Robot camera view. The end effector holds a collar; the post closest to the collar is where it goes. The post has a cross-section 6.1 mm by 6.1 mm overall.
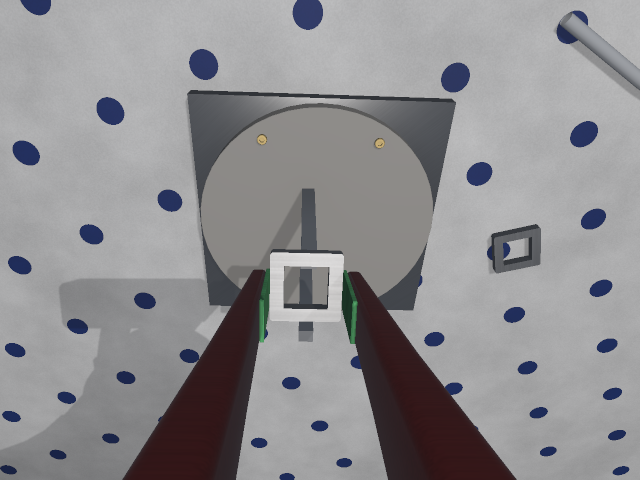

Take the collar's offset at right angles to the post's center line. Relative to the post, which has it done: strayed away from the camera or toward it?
away
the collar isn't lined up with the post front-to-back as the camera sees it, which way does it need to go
forward, toward the camera
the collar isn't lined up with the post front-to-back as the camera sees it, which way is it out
back, away from the camera
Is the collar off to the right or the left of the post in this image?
The left
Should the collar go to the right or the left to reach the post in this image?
The right
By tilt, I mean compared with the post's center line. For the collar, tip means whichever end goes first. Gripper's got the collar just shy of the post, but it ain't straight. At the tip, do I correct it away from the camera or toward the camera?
Toward
